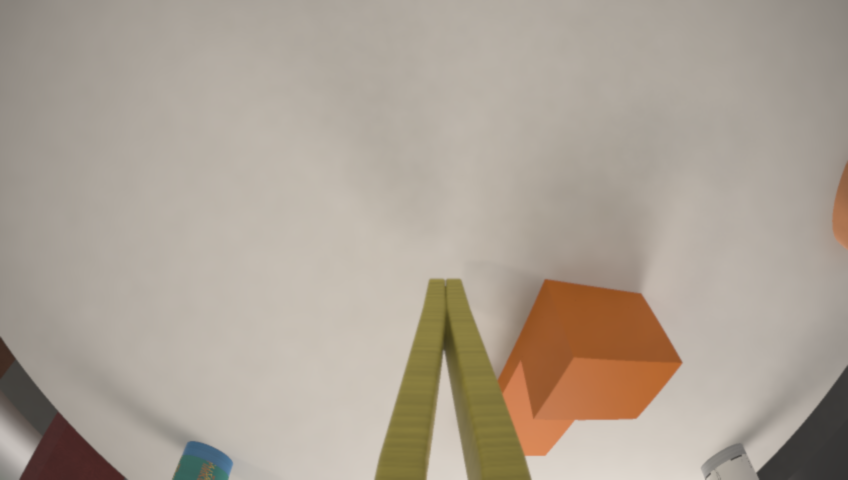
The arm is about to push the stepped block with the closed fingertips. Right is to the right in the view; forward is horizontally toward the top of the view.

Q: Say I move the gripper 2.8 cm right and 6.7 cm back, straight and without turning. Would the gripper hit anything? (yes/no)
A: no
